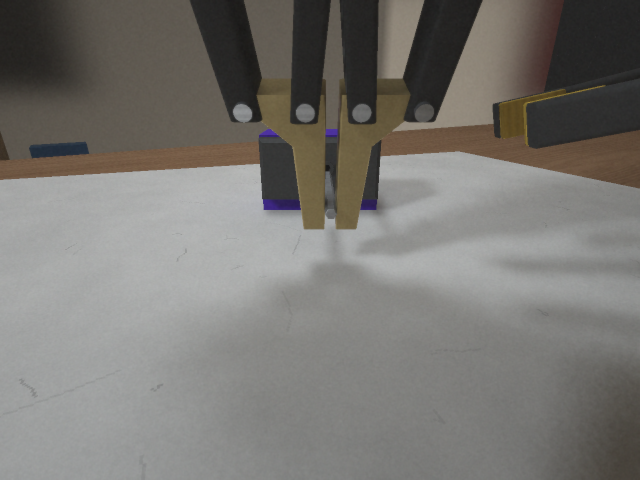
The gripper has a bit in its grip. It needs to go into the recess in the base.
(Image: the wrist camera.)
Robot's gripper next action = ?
It's lined up and straight, so push it straight in.
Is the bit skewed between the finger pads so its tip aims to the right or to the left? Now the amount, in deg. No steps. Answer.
0°
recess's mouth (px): [326, 168]
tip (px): [327, 175]
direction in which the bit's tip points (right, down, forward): [0.00, -0.38, 0.93]
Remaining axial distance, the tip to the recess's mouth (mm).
Can't tell exactly when looking along the axis: about 7 to 25 mm. A look from the side would help.
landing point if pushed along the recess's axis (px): [326, 168]
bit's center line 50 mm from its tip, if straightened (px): [330, 209]
